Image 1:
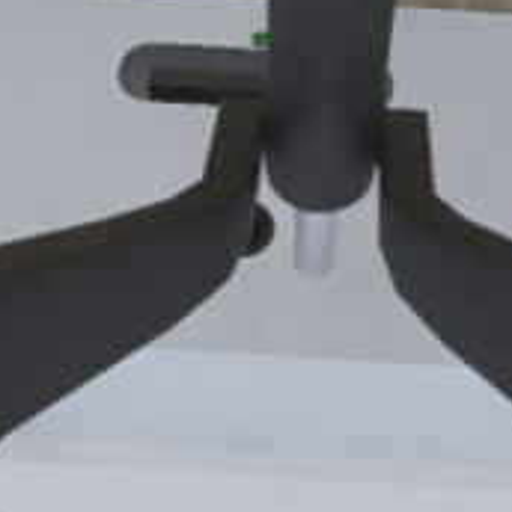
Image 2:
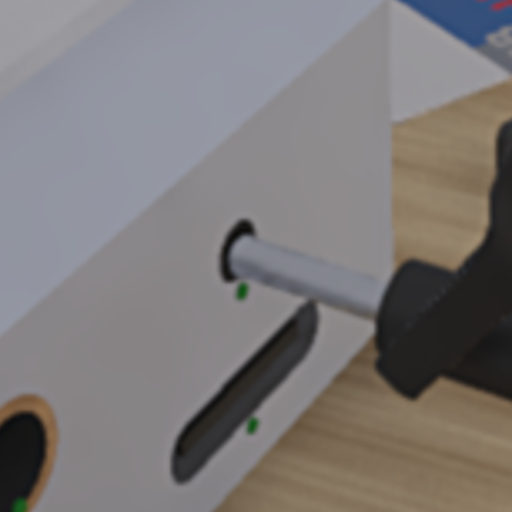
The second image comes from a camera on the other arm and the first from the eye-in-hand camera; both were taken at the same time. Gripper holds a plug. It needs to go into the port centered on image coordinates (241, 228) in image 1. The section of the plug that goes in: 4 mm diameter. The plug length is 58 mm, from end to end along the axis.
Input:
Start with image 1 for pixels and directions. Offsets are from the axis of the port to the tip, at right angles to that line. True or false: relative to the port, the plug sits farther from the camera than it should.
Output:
False

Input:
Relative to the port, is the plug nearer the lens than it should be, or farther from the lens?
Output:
Nearer

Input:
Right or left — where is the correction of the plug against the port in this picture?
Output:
Left

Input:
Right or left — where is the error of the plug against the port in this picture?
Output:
Right

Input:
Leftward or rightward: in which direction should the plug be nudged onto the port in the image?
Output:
Leftward
